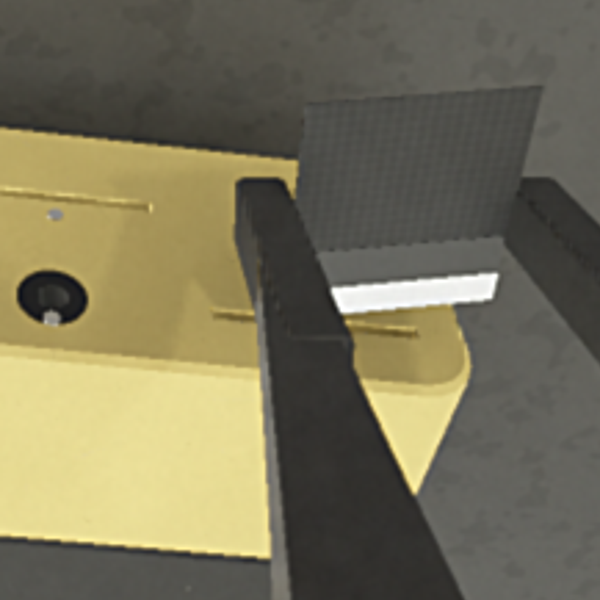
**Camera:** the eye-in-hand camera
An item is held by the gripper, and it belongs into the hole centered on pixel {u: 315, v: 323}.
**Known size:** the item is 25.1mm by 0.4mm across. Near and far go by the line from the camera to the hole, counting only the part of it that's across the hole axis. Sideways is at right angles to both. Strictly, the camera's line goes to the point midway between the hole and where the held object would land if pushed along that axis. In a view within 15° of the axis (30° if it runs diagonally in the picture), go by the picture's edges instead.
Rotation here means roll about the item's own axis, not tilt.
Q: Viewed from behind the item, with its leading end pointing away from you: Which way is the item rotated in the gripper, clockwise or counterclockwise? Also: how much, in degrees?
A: Counterclockwise, 7 degrees
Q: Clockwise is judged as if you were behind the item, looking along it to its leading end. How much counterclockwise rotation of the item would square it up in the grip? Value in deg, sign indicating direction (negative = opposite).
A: -7
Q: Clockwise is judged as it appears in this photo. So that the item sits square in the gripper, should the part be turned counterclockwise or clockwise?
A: Clockwise
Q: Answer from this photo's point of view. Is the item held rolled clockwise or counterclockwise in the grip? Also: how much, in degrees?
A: Counterclockwise, 7 degrees
